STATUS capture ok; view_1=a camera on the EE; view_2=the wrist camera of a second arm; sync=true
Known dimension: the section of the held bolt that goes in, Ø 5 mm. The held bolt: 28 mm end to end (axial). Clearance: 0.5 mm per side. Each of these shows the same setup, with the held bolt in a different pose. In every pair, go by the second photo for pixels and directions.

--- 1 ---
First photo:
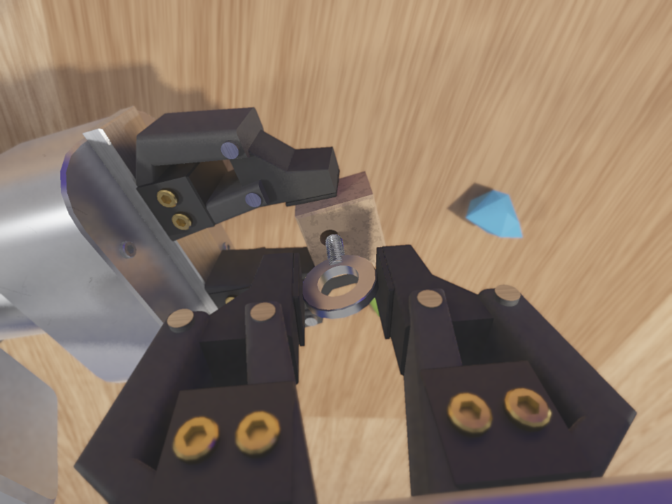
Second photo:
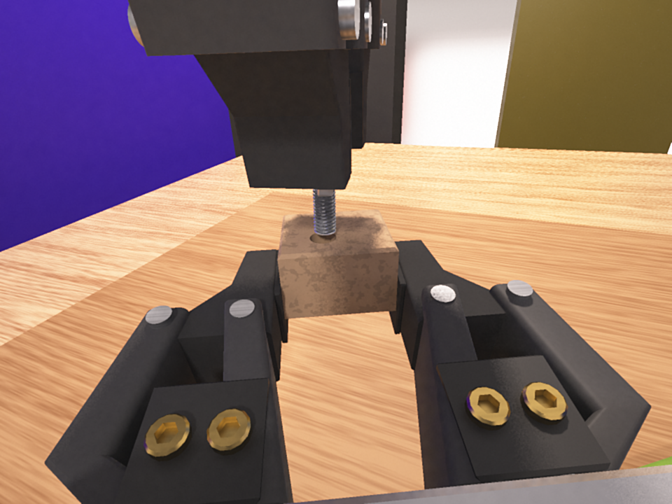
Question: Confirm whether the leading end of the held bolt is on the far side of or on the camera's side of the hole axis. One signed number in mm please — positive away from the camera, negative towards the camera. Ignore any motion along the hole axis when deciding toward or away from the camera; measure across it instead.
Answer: +1.0
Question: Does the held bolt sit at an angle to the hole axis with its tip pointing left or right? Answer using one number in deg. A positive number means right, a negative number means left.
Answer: -1
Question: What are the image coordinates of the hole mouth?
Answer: (323, 237)
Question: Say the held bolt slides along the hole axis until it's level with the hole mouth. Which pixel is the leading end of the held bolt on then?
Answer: (325, 235)

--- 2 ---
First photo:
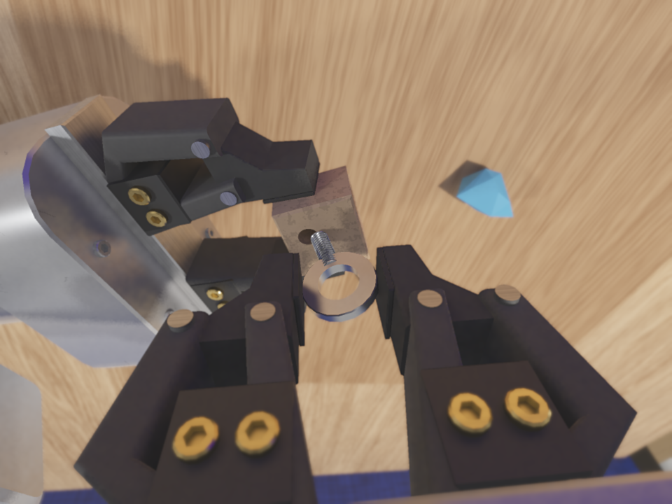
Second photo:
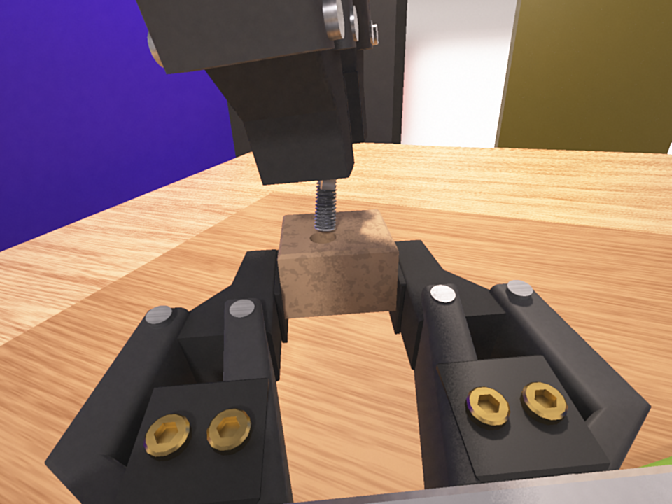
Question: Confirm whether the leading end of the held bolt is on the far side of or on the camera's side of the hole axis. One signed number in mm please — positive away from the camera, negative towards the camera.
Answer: +2.9
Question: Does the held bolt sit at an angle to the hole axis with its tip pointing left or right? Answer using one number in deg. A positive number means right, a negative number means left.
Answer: -5
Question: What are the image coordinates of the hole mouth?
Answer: (323, 237)
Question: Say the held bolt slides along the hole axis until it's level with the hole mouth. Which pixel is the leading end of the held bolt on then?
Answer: (325, 231)

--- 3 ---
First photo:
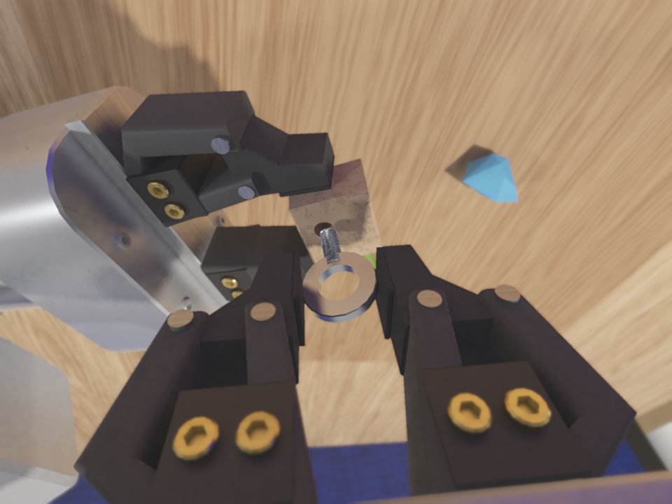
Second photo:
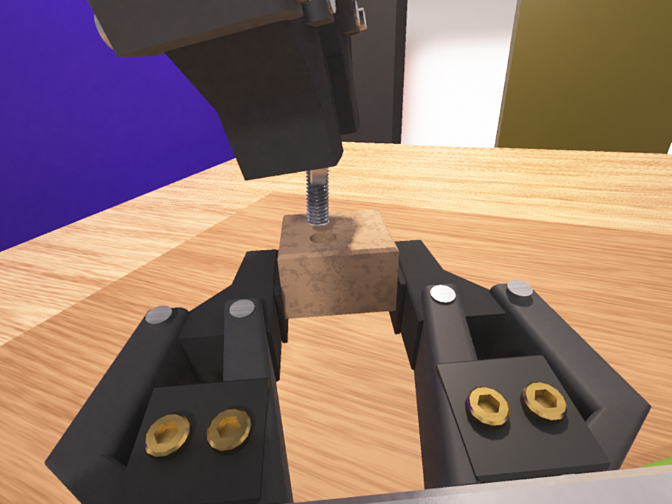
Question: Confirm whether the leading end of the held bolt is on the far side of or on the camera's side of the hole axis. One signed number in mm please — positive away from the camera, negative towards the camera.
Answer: +1.2
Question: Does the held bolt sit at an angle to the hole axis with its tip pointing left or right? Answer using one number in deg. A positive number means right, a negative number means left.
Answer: -3
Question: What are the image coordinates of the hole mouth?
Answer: (323, 237)
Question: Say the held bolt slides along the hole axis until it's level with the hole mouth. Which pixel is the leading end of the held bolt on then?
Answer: (318, 235)

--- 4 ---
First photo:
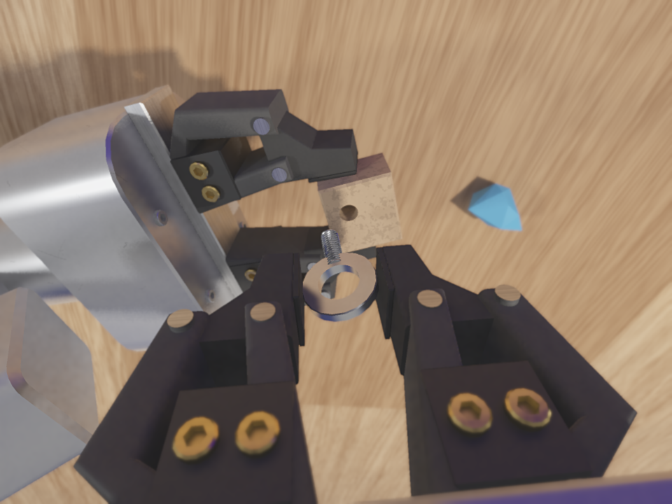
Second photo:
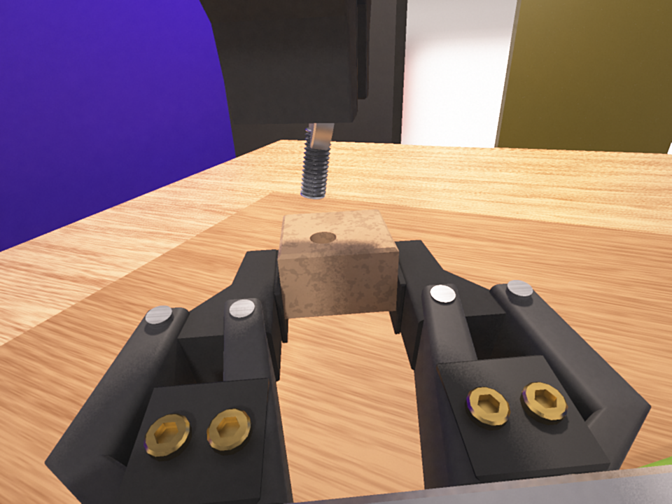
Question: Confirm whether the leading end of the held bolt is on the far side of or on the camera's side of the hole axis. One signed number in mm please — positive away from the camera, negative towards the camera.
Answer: -6.5
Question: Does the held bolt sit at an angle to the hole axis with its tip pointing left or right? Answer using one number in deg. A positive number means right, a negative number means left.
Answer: -9
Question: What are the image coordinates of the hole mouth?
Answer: (323, 237)
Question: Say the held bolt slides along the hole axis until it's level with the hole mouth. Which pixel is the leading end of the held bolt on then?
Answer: (316, 251)

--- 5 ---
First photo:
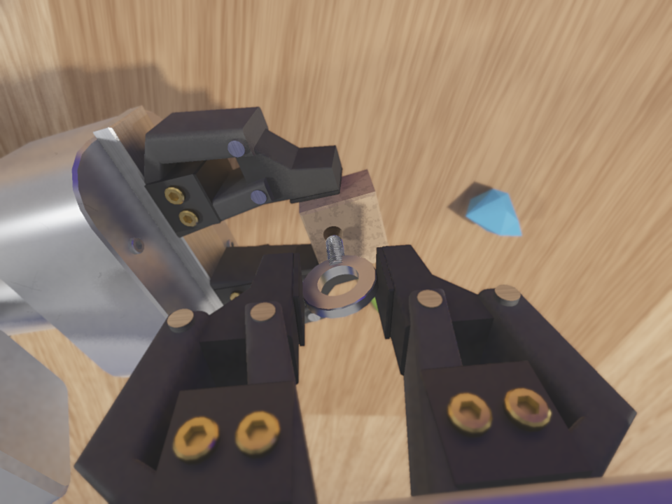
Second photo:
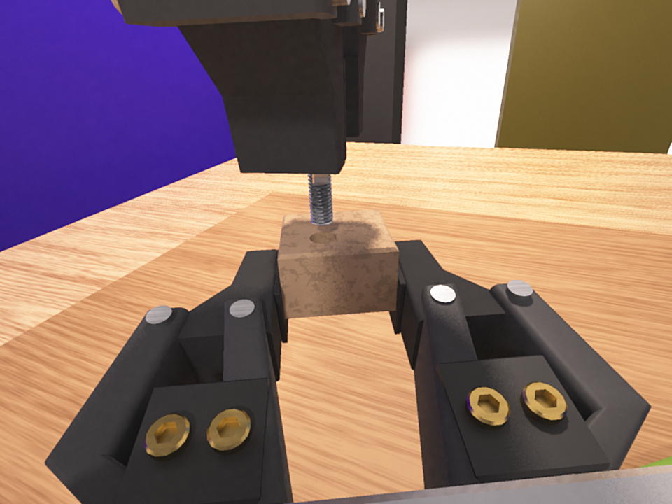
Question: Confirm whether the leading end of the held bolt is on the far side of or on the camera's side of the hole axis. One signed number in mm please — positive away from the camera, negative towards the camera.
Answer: 0.0
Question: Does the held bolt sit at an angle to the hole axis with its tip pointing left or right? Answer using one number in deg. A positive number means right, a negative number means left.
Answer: 0
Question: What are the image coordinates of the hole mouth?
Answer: (323, 237)
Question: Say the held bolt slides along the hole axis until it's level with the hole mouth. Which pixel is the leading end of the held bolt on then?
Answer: (323, 237)

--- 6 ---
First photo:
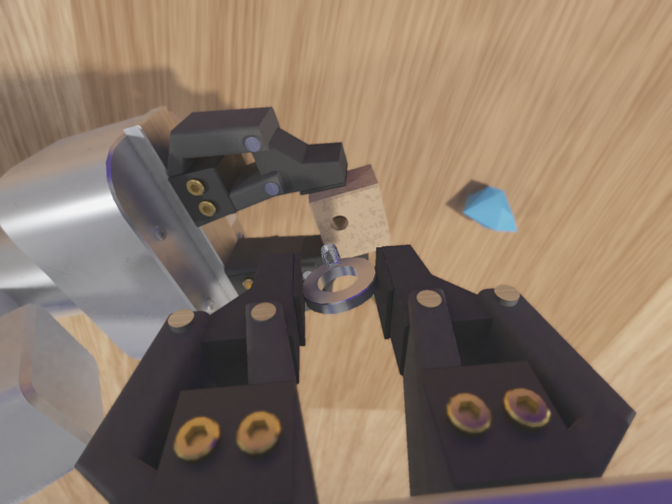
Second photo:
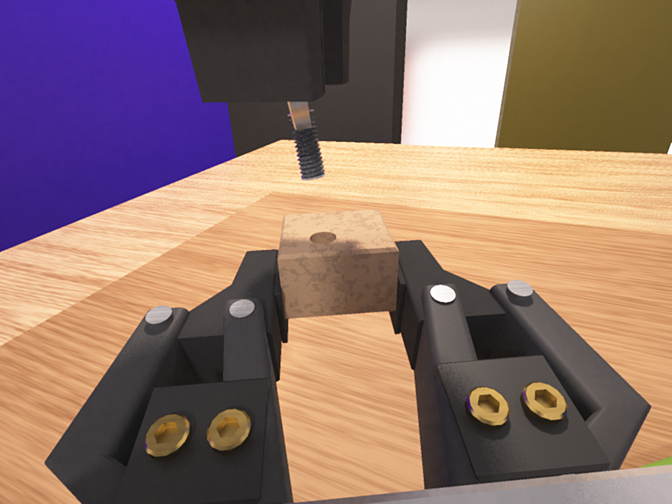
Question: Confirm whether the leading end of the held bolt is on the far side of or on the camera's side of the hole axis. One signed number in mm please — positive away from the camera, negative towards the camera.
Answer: -4.2
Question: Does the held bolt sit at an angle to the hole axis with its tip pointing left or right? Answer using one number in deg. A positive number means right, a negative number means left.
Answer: +8
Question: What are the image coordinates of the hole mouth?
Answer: (323, 237)
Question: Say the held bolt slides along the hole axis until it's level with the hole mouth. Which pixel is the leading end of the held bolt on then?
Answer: (318, 246)
